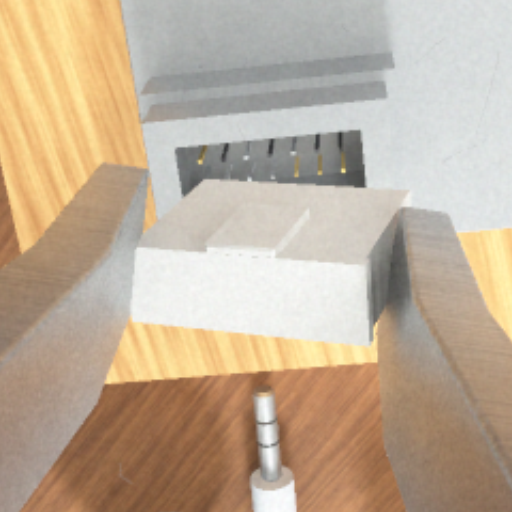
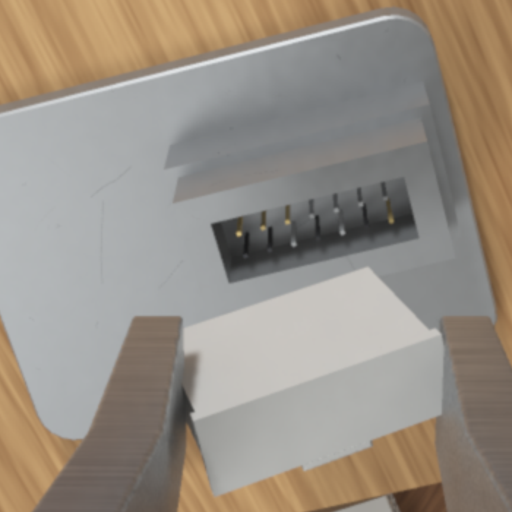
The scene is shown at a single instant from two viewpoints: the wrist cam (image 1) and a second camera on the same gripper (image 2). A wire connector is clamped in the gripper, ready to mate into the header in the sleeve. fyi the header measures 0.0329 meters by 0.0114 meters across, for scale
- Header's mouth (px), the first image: (270, 169)
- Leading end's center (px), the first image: (307, 217)
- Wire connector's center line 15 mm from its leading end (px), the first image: (273, 258)
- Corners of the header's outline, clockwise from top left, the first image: (174, 148), (360, 129), (366, 190), (184, 207)
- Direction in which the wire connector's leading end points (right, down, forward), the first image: [0.34, -0.38, 0.86]
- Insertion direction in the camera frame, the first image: [0.05, -0.37, 0.93]
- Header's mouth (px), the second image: (315, 231)
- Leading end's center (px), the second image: (272, 333)
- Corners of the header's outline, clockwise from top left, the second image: (210, 223), (403, 176), (419, 238), (228, 283)
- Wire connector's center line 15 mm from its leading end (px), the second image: (302, 376)
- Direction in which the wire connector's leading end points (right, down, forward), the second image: [-0.29, -0.27, 0.92]
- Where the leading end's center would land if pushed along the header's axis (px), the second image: (274, 251)
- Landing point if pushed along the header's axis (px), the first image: (311, 155)

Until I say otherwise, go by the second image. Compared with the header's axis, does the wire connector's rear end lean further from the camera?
No

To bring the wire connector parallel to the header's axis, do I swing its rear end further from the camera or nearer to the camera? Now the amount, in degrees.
4° further

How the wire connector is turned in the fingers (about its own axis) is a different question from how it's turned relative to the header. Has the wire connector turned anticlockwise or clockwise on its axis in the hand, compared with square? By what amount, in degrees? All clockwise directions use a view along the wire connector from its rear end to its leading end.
13° anticlockwise

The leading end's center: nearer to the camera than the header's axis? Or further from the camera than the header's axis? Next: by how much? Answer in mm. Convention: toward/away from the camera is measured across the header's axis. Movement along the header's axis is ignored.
3.7 mm further

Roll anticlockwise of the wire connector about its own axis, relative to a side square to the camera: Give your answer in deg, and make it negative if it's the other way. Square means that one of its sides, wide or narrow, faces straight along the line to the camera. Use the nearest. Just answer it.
-18

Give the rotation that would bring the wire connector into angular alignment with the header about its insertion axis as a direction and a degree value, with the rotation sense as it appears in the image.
anticlockwise 3 deg

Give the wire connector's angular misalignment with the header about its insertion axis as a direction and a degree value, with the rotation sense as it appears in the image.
clockwise 3 deg

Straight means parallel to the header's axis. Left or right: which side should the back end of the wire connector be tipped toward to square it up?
Left

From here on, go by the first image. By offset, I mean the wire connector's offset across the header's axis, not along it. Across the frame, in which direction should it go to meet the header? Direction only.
left

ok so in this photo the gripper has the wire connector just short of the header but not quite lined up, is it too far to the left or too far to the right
too far to the right
